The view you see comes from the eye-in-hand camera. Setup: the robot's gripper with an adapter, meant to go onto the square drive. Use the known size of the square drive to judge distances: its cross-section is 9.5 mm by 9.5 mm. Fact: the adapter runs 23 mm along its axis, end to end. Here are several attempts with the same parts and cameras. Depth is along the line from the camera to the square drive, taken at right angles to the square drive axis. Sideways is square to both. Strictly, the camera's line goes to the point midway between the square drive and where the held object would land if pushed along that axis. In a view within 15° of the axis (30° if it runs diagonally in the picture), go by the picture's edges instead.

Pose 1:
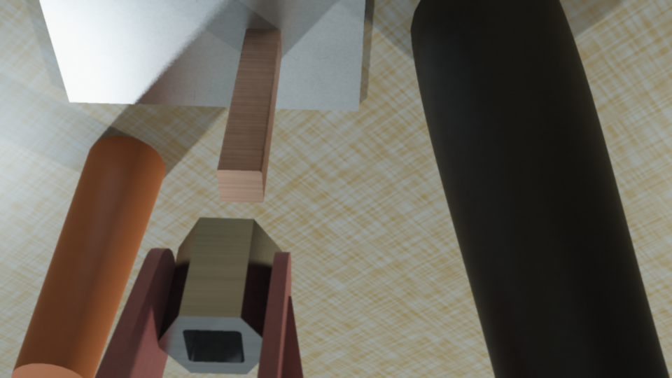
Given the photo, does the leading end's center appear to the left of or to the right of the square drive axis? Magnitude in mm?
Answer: 0 mm
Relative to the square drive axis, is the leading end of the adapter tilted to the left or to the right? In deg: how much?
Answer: 0 deg
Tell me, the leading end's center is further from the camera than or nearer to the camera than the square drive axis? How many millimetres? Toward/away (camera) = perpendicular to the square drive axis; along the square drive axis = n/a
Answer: 0 mm
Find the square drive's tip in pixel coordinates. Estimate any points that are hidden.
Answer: x=240, y=186
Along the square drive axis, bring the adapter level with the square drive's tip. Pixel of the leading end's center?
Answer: x=240, y=186

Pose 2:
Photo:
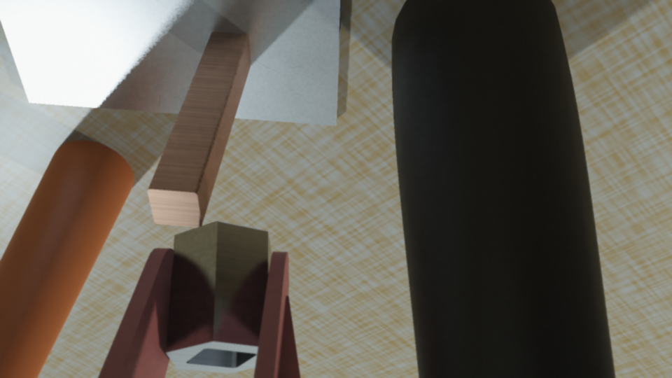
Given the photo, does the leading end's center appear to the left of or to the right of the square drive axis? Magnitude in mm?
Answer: 11 mm right
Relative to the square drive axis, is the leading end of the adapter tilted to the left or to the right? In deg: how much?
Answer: 12 deg left
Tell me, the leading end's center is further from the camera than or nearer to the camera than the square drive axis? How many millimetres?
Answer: 2 mm further
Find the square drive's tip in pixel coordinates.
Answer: x=175, y=208
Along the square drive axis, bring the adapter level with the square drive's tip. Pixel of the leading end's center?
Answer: x=227, y=232

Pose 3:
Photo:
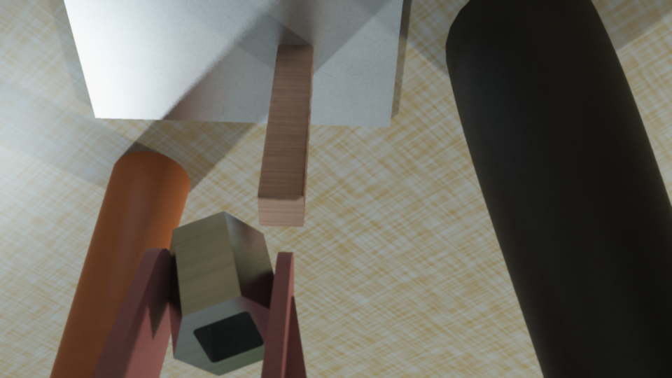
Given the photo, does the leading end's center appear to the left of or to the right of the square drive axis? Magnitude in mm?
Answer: 12 mm left
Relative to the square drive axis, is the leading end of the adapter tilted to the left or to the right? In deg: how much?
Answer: 14 deg left
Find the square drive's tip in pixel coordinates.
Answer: x=281, y=211
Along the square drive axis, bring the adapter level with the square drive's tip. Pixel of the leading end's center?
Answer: x=222, y=208

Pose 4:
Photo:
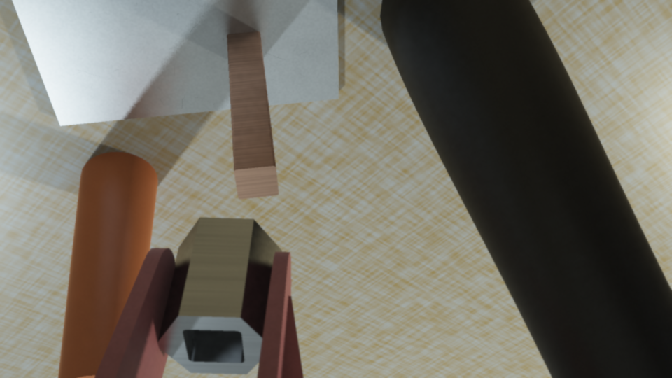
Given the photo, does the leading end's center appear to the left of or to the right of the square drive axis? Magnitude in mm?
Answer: 6 mm left
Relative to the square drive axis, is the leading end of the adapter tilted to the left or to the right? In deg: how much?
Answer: 9 deg right
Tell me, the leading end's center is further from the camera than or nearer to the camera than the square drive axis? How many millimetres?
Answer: 7 mm nearer
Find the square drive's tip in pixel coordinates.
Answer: x=256, y=182
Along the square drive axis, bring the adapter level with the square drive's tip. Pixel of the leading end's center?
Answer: x=226, y=162

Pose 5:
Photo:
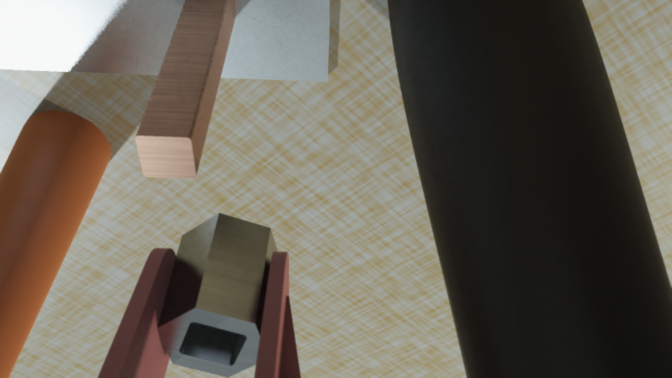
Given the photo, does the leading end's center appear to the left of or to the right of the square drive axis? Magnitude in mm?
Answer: 15 mm right
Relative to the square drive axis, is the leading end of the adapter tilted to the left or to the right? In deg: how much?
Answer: 2 deg right
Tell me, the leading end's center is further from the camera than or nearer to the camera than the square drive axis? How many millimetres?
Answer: 19 mm further
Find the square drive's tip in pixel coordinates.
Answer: x=166, y=157
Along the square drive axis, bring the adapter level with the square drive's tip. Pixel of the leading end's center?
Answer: x=233, y=246

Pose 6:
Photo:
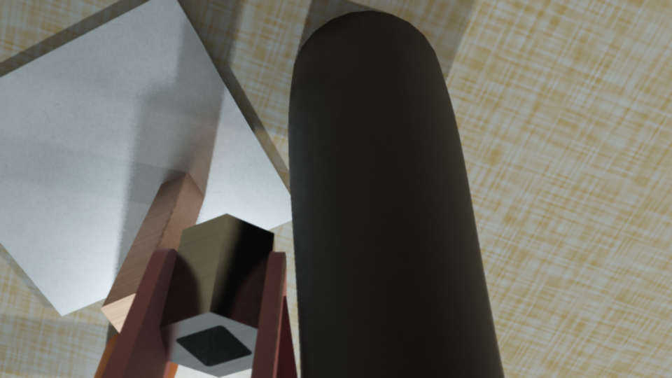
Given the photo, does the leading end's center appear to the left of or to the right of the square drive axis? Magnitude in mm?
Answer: 14 mm right
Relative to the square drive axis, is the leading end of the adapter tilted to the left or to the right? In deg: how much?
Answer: 5 deg left
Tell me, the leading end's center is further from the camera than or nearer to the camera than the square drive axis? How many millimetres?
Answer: 26 mm nearer
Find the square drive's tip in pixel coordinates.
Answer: x=131, y=316
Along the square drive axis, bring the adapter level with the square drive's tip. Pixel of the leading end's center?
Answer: x=232, y=239
